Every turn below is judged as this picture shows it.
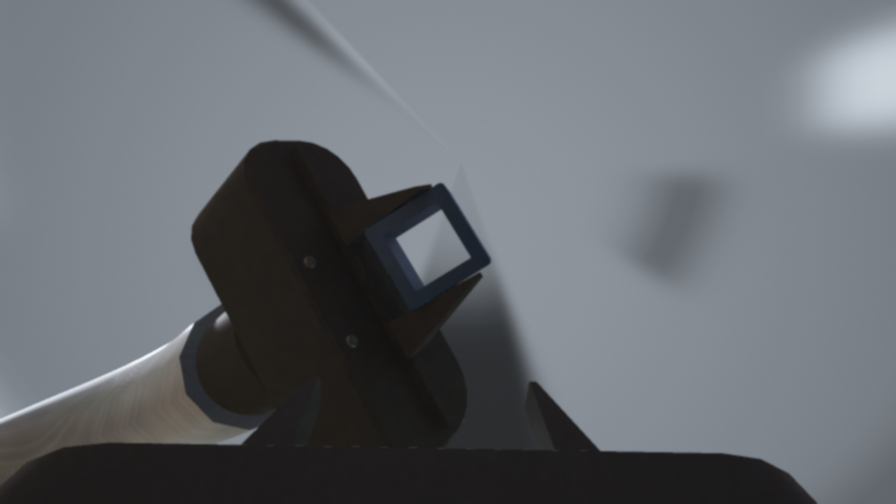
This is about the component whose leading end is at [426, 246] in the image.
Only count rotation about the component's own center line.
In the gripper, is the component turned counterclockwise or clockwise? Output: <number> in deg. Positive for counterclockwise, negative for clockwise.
2.1
